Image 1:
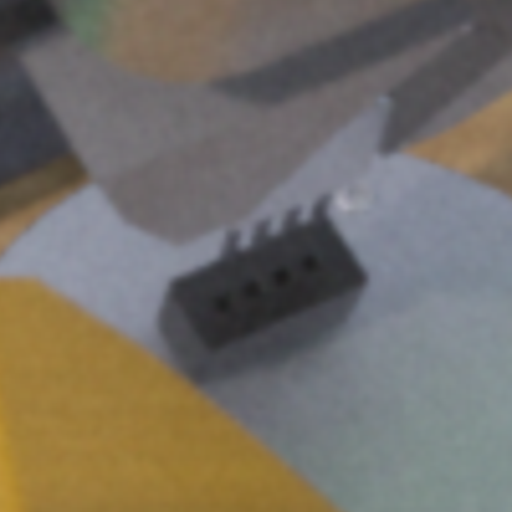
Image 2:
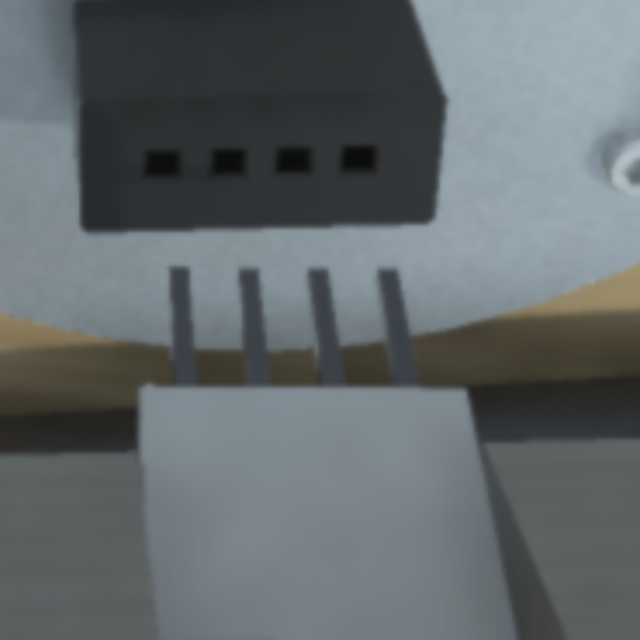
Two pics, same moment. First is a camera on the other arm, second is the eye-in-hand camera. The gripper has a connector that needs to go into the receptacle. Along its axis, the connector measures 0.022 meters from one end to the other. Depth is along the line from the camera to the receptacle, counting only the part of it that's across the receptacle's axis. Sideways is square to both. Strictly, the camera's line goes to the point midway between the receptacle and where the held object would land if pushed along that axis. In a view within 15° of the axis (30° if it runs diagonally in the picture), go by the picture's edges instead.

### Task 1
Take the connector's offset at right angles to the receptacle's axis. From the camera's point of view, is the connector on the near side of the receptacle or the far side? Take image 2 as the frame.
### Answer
The far side.

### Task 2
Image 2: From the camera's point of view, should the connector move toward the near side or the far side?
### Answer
Toward the near side.
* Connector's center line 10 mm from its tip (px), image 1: (288, 182)

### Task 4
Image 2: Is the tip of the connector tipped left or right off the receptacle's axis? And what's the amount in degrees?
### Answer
Right, 4°

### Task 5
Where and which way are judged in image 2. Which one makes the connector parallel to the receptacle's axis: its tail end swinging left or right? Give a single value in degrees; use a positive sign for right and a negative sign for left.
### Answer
4
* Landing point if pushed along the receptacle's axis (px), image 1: (259, 270)
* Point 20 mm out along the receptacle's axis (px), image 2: (317, 437)

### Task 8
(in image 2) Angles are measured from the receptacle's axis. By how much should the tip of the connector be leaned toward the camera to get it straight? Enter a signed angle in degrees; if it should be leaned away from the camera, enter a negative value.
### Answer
-6°

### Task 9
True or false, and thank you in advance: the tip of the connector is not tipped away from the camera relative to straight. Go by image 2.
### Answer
True
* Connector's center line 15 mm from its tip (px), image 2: (312, 526)
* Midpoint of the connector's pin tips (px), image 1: (272, 239)
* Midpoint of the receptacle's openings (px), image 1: (268, 281)
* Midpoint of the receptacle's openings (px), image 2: (260, 163)
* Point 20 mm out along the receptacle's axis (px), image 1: (307, 192)
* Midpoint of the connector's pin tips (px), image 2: (282, 274)
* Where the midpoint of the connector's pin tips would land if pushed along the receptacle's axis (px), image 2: (264, 185)
